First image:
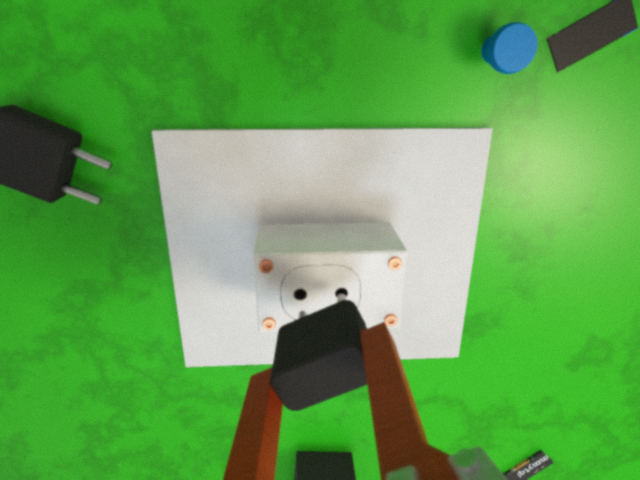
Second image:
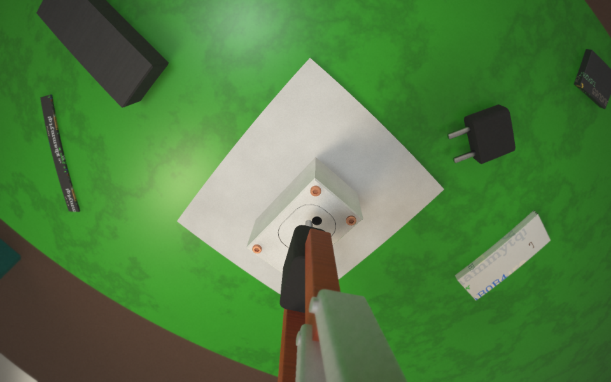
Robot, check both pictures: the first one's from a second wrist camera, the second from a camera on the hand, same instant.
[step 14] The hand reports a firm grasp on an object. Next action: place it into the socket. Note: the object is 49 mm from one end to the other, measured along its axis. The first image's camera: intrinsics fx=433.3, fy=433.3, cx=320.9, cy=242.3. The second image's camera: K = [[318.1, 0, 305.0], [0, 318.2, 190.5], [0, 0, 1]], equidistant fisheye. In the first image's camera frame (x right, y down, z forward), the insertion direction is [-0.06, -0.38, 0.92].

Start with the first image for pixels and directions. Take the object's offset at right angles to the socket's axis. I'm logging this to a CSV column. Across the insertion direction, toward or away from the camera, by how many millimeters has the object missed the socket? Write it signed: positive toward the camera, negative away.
-2

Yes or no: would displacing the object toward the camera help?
Yes

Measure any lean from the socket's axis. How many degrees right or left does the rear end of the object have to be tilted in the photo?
3° right.

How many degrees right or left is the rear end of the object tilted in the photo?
3° left.

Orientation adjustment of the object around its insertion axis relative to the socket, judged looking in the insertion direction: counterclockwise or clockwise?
clockwise
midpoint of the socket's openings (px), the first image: (320, 294)
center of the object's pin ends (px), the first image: (322, 306)
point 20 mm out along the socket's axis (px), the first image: (323, 317)
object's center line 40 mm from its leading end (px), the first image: (322, 363)
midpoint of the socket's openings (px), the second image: (306, 230)
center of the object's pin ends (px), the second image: (304, 236)
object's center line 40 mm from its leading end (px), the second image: (304, 276)
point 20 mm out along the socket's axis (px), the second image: (305, 248)
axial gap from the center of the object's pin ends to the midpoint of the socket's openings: 8 mm
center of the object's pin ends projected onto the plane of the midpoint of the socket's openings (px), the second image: (304, 228)
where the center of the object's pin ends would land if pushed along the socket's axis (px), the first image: (320, 297)
